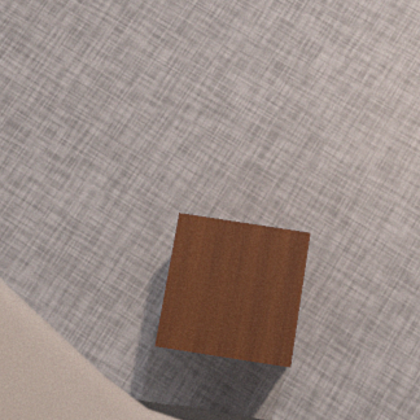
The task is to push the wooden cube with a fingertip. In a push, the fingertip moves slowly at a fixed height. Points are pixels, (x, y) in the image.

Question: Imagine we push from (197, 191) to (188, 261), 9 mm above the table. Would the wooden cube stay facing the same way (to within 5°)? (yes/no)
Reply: no
